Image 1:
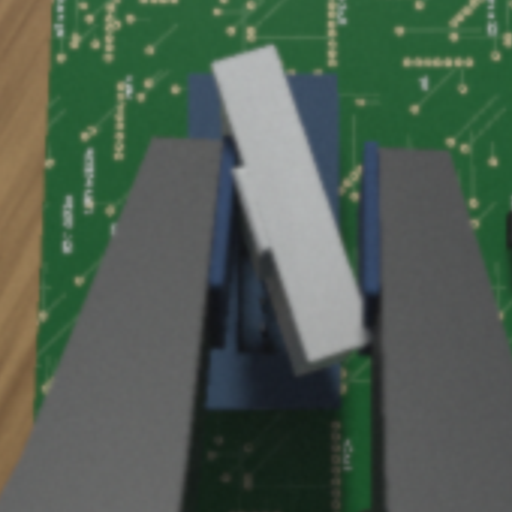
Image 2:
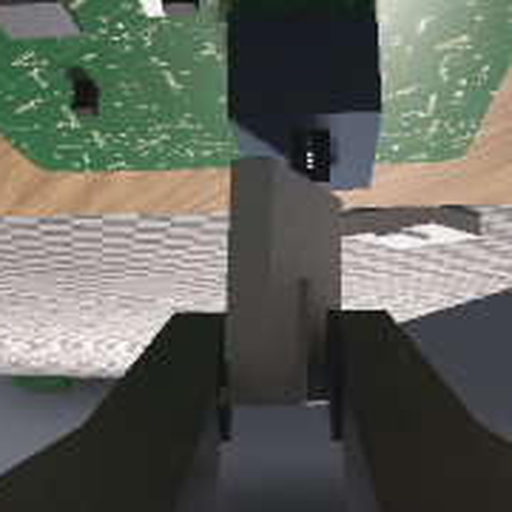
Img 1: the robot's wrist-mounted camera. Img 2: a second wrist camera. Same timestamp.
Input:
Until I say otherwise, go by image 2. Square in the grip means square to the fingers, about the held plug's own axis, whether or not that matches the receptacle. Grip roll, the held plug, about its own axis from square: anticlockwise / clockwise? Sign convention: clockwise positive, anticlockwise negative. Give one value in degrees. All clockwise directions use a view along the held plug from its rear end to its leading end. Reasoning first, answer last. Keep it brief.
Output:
Across its leading end, its midline runs from (272, 181) to (311, 178)
Square in the fingers, that would run from (270, 179) to (312, 180)
So it's rolled about 21° anticlockwise
Answer: -21

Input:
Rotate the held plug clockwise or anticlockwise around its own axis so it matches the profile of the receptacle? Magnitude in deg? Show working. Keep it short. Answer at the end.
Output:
Across its leading end, its midline runs from (272, 181) to (311, 178)
Matched to the receptacle, that would run from (270, 179) to (312, 180)
So it's rolled about 18° anticlockwise
Answer: 18° clockwise

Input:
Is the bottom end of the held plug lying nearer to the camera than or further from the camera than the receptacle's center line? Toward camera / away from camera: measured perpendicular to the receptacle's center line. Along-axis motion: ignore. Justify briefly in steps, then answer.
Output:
Leading end at (291, 179), receptacle at (308, 158)
Gap along the axis ≈ 3.6 mm
Pushed straight in, it lands at (291, 153)
Its miss has a component of 5.1 px nearer to the camera
Scale that way ≈ 1.95 px/mm
Offset = 5.1 / 1.95 = 2.6 mm
Answer: Nearer

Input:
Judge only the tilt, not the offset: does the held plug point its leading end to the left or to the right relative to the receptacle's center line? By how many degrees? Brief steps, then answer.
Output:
Leading end at (291, 179)
20 mm back along its center line: (288, 331)
If it were straight, that would be at (294, 331)
The difference has a component of 6.3 px to the left
At about 7.8 px/mm, that's 6.3 / 7.8 = 0.8 mm
Its rear end leans asin(0.8 / 20) = 2° that way, so its leading end points to the right
Answer: 2° right
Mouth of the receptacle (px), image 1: (262, 235)
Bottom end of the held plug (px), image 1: (281, 254)
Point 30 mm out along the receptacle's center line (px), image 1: (252, 183)
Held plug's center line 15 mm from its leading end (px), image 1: (285, 228)
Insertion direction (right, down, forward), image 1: [0.01, 0.22, 0.98]
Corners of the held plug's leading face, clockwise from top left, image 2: (230, 158), (273, 155), (342, 197), (306, 199)
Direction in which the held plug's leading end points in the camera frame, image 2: [0.02, -0.98, 0.22]
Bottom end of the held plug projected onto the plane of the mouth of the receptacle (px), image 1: (282, 258)
